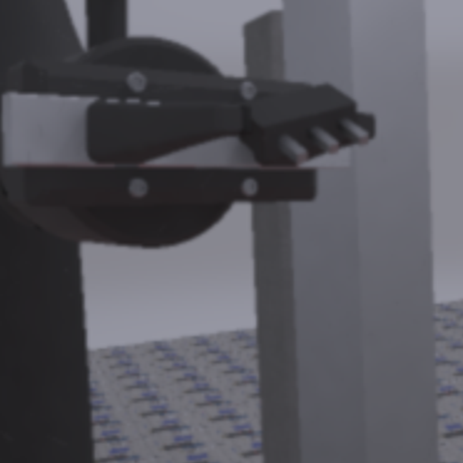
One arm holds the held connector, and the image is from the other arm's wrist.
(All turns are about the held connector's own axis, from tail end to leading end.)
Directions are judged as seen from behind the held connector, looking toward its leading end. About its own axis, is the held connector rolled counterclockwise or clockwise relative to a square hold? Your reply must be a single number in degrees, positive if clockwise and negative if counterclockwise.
17
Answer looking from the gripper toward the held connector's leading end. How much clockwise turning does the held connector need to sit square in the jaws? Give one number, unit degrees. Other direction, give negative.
-17
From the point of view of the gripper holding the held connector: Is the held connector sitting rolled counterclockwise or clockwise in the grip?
Clockwise
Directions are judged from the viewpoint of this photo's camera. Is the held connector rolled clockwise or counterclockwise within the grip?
Counterclockwise
